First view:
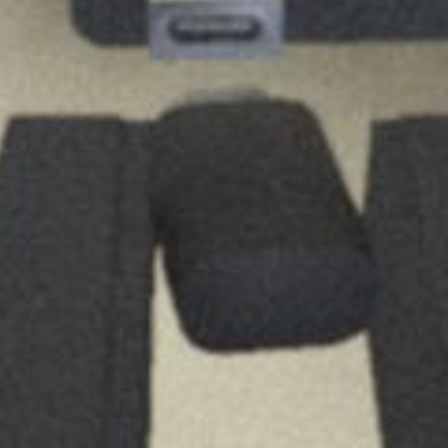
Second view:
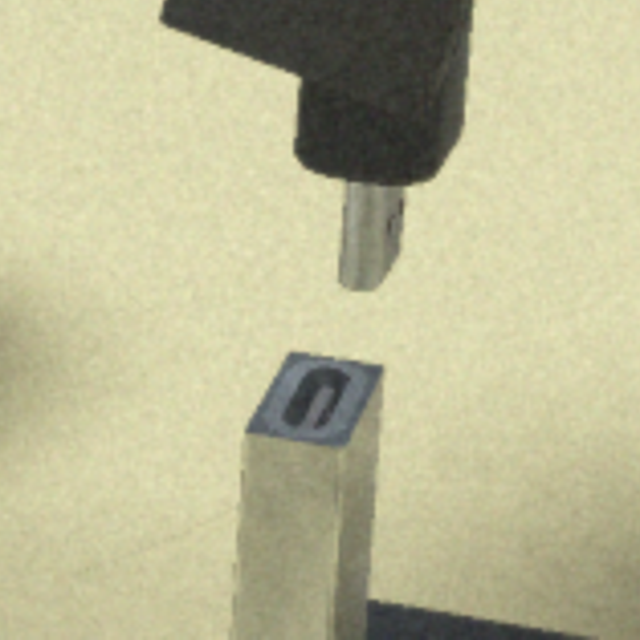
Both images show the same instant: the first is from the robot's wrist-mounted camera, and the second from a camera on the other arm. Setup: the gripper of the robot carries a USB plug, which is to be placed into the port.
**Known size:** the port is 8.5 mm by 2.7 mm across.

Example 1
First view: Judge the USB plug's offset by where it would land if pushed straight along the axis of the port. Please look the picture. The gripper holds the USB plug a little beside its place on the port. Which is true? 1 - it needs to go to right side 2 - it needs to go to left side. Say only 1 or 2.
1
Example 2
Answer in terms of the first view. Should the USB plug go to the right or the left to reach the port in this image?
The right
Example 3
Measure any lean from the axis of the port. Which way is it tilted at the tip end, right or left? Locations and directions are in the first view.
left
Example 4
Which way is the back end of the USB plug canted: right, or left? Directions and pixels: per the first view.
It's canted right.
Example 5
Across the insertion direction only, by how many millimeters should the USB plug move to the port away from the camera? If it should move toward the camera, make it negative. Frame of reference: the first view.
-2.5 mm
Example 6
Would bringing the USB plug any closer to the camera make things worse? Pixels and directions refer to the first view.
No
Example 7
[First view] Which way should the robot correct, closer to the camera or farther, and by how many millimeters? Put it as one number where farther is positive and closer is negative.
-2.5 mm
